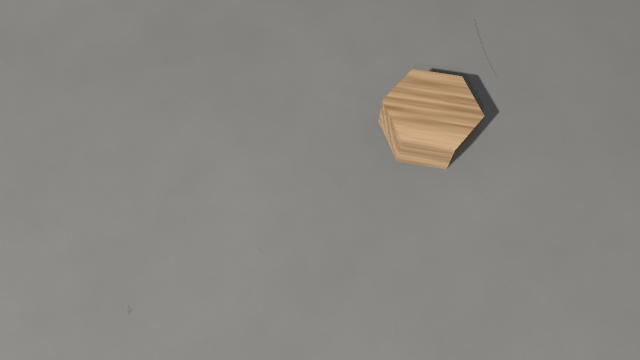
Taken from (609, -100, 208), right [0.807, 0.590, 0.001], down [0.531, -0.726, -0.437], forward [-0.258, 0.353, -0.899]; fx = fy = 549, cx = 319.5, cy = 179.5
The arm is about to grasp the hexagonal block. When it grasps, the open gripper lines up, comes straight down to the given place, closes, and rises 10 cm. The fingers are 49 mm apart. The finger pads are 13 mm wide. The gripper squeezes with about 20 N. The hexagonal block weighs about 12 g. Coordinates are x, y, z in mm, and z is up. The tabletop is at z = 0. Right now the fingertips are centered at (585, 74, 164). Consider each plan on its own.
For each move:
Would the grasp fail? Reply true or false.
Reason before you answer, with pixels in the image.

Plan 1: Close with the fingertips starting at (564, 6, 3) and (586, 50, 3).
Open fingertips: (382, 153) and (477, 108)
Their height above the table: 3 mm
Way in: clear.
The fingers overlap it by 14 mm from their tips.
Width at the pads: 38 mm
Once gripped, the pads press on it about 5° from head-on.
Weight: about 12 g
Center of mass: (429, 118), 3 mm horizontally from the middle of where it's gripped
The pads can hold that.
Answer: false

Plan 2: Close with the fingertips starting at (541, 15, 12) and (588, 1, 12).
Open fingertips: (349, 99) and (426, 182)
Their height above the table: 12 mm
Way in: clear.
The fingers overlap it by 5 mm from their tips.
They meet a corner or a slope.
That's too steep for friction to hold.
Answer: true

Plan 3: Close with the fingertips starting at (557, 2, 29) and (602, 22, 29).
Open fingertips: (367, 117) and (496, 141)
Their height above the table: 29 mm
Way in: clear.
Between the pads: nothing. They close 12 mm short of it.
Answer: true

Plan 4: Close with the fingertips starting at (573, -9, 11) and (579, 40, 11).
Open fingertips: (382, 180) and (456, 104)
Their height above the table: 11 mm
Way in: a finger hits the hexagonal block at (469, 105).
Answer: true

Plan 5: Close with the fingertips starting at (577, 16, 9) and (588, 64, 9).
Open fingertips: (422, 144) and (499, 81)
Their height above the table: 9 mm
Way in: a finger hits the hexagonal block at (416, 126).
Answer: true
